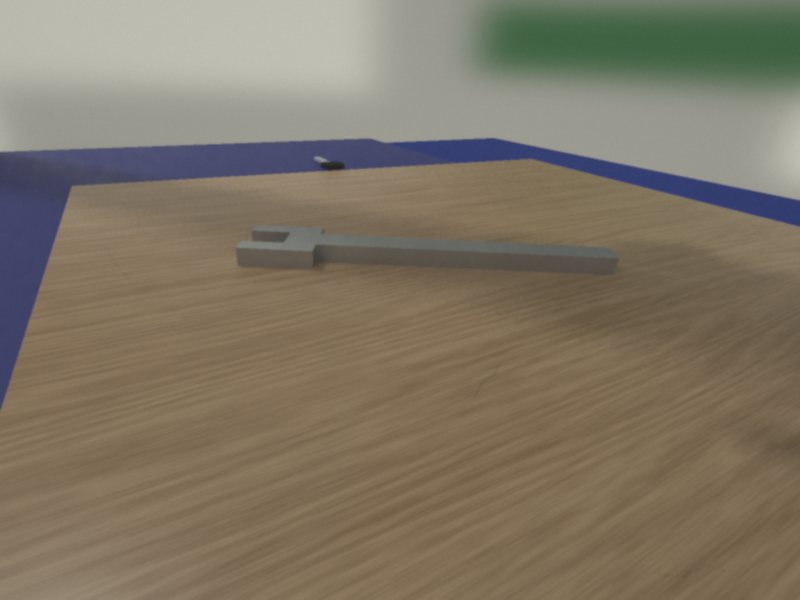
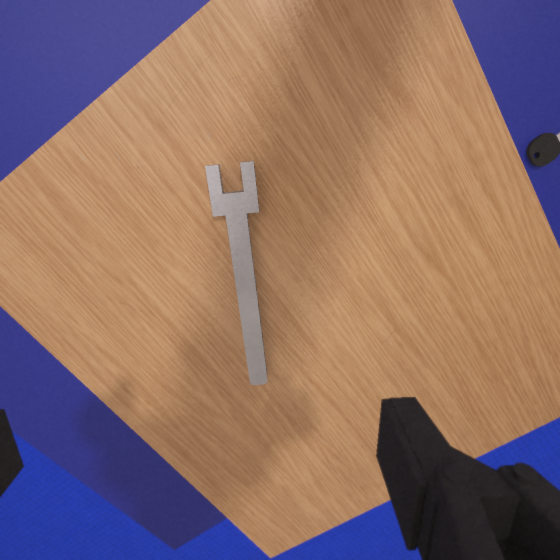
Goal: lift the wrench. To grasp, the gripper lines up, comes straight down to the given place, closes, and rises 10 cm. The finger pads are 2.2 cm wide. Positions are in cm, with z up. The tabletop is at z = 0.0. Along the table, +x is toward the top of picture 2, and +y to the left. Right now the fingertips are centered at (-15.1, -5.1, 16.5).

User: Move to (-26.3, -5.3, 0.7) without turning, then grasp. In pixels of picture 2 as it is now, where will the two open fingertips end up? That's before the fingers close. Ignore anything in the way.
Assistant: (182, 398) and (315, 395)

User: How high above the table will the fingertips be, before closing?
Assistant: 0.7 cm

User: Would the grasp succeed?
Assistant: No.
